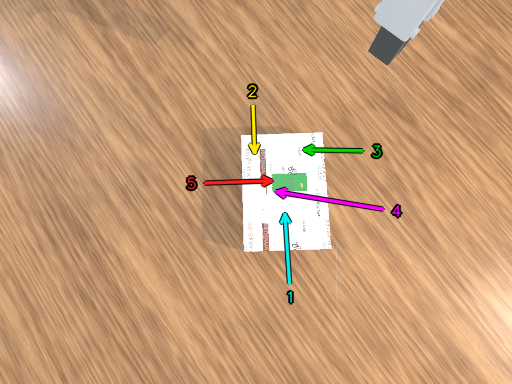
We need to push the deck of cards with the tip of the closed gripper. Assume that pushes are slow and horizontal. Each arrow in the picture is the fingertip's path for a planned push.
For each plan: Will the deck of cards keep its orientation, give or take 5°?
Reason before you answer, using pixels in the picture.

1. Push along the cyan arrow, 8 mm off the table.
Center of mass: (283, 191)
Path: (289, 283) to (284, 214)
The line of the push goes through the center of mass.
That leaves almost no lever to turn it.
Answer: Yes
